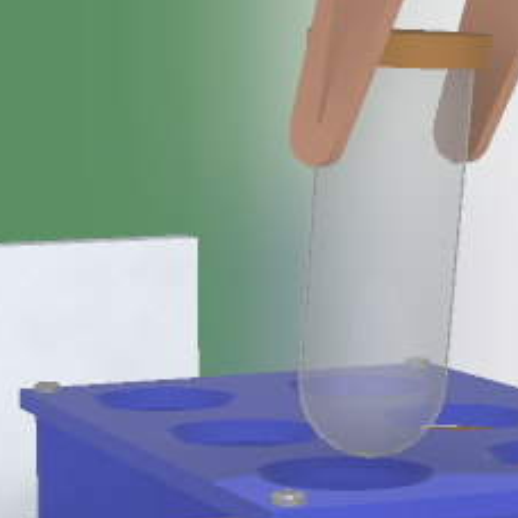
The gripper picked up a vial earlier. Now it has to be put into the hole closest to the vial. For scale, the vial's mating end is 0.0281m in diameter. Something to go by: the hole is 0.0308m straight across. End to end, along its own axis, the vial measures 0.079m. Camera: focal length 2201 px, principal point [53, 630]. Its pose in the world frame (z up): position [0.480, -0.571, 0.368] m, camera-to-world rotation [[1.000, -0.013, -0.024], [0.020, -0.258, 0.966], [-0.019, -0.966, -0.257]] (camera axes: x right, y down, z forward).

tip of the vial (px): [366, 454]
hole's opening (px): [344, 472]
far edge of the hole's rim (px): [345, 458]
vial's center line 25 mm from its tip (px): [376, 325]
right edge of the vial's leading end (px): [380, 455]
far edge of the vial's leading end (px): [366, 451]
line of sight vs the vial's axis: 78°
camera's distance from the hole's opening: 42.8 cm
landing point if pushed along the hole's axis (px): [366, 467]
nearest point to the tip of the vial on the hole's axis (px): [345, 459]
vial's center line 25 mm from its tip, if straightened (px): [368, 325]

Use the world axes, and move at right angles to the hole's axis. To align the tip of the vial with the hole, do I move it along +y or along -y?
-y

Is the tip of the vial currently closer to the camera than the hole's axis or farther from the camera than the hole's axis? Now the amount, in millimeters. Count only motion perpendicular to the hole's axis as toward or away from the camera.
Can't tell exactly from this view: somewhere between 0 mm and 10 mm farther. I'd look again from closer, or from another side.

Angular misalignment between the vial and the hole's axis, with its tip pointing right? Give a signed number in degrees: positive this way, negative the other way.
-3

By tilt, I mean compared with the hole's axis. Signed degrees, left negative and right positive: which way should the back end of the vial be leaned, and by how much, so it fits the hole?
-3°

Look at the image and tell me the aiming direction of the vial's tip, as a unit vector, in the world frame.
[-0.06, 0.03, -1.00]

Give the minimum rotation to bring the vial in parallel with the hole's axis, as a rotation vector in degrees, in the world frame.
[-2, -3, 0]

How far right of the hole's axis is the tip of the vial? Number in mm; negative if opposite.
+4

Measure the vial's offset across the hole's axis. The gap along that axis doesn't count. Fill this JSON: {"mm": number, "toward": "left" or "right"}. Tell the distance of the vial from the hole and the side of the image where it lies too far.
{"mm": 4, "toward": "right"}

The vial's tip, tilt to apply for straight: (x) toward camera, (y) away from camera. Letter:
x
